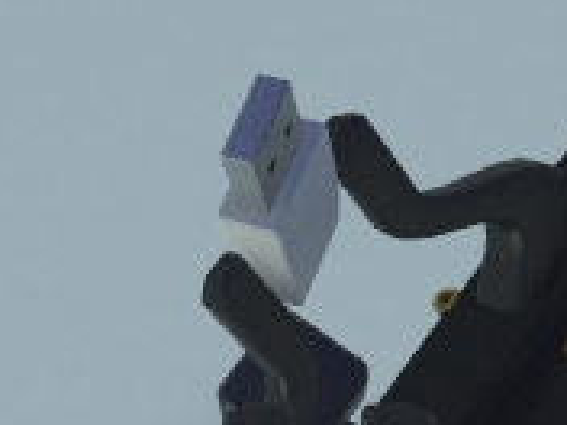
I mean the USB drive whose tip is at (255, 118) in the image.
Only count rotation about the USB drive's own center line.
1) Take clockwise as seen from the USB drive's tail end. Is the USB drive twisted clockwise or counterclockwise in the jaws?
clockwise

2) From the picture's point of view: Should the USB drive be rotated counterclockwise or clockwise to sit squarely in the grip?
clockwise

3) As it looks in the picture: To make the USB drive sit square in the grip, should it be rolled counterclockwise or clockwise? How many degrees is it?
clockwise, 15°

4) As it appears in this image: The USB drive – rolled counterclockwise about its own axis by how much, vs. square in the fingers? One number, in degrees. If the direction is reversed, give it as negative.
15
